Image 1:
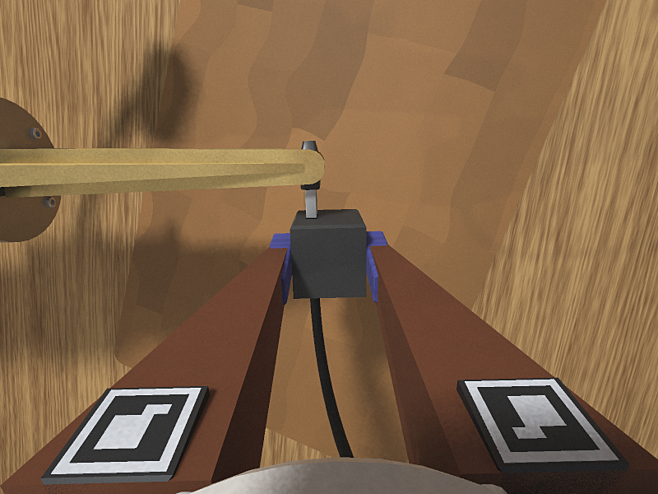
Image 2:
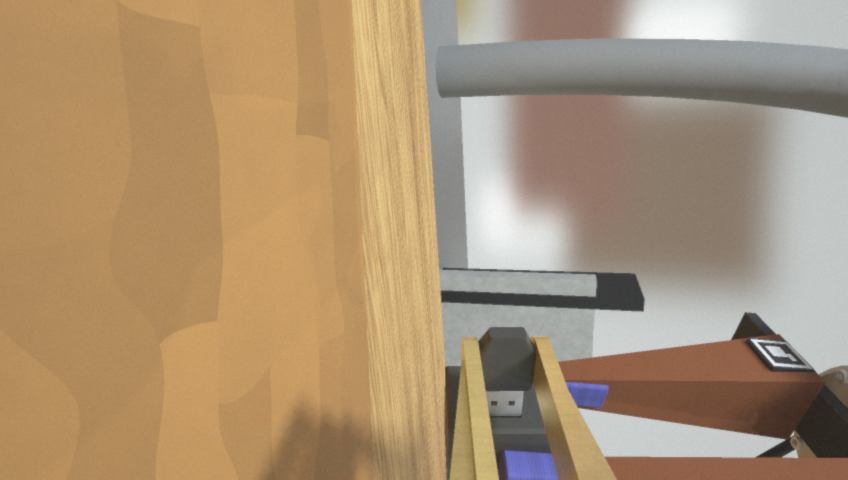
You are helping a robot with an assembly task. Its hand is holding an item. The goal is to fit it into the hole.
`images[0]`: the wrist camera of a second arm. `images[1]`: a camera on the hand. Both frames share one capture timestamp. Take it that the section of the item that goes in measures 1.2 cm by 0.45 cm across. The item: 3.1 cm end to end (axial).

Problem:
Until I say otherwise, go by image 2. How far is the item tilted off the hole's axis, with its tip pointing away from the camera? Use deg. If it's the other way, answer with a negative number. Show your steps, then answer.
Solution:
Tip at (500, 411)
30 mm back along its center line: (507, 334)
If it were straight, that would be at (507, 334)
The difference has a component of 0.1 px toward the camera
At about 2.25 px/mm, that's 0.1 / 2.25 = 0.0 mm
Its tail end leans asin(0.0 / 30) = 0° that way
Answer: 0
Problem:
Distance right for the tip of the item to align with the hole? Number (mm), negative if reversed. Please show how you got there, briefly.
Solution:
Tip at (500, 411), hole at (501, 411)
Gap along the axis ≈ 0.2 mm
Pushed straight in, it lands at (500, 411)
Its miss has a component of 0.4 px left
Scale that way ≈ 3.28 px/mm
Offset = 0.4 / 3.28 = 0.1 mm
Answer: 0.1
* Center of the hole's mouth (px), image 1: (311, 216)
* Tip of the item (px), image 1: (311, 215)
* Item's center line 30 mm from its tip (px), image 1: (309, 143)
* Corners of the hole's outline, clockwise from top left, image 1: (306, 213), (318, 213), (317, 218), (305, 219)
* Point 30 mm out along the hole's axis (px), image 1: (309, 143)
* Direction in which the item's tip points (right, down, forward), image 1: [0.02, 0.96, 0.27]
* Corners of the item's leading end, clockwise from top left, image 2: (480, 405), (518, 405), (521, 416), (482, 416)
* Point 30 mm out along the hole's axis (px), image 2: (507, 335)
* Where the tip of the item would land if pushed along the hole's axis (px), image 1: (311, 216)
